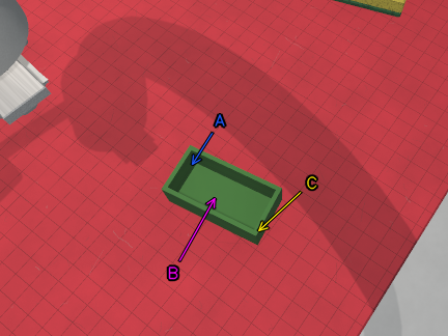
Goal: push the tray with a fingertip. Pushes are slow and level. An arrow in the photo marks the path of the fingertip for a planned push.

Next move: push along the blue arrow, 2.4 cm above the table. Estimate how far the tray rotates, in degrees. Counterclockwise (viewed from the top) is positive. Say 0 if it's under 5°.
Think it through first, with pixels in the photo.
The push goes from (212, 133) to (192, 164).
In the photo, it goes mostly down.
The center of mass is at (224, 196). Projected to the push's height, it's at (222, 191).
The push's line passes left of the center of mass.
Pushing down, left of the center of mass, turns it counterclockwise.
Answer: 18
